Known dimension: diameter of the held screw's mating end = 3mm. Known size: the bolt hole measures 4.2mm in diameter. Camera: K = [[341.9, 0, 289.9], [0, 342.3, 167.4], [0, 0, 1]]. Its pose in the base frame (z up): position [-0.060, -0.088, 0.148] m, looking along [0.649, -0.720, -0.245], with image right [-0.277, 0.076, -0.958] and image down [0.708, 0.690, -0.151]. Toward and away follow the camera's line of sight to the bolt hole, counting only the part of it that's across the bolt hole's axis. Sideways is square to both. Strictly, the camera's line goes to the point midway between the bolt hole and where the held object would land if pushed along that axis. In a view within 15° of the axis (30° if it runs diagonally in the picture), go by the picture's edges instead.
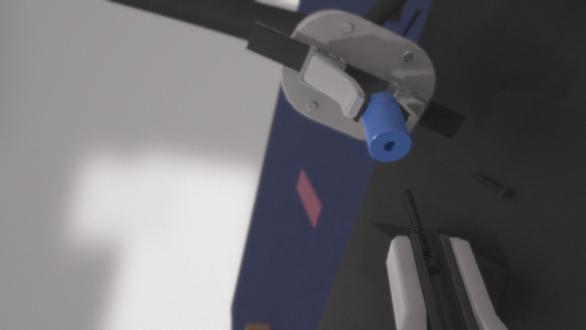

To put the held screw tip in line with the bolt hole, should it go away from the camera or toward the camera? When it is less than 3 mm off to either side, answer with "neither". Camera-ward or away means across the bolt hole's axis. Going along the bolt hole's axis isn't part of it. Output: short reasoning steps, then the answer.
Tip at (405, 192), bolt hole at (390, 146)
Gap along the axis ≈ 20.6 mm
Pushed straight in, it lands at (392, 146)
Its miss has a component of 0.0 px toward the camera
Scale that way ≈ 2.37 px/mm
Offset = 0.0 / 2.37 = 0.0 mm
=> neither
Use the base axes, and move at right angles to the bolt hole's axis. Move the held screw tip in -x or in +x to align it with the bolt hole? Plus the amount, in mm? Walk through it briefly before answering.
Move right ≈ -0.6 mm, along [-0.63, 0.09, -0.77]
Move away from the camera ≈ 0.0 mm, along [0.77, 0.07, -0.63]
x: -0.6 × -0.63 + 0.0 × 0.77 = 0.4 mm
=> +x, 0.4 mm
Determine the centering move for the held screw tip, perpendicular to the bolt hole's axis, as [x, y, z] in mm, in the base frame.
[0.4, 0.0, 0.4]
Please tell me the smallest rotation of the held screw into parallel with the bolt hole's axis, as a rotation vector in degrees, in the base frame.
[0, 0, 0]
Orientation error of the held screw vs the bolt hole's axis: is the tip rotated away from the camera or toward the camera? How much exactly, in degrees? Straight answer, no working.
0 degrees
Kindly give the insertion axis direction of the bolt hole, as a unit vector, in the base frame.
[0.00, -0.99, -0.12]
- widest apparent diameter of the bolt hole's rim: 13 px
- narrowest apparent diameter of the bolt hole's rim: 10 px
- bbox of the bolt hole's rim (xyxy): [383, 141, 397, 151]
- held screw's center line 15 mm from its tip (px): (419, 236)
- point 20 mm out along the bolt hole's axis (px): (403, 191)
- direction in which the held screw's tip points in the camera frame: [0.04, -0.67, 0.74]
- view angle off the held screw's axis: 48 degrees
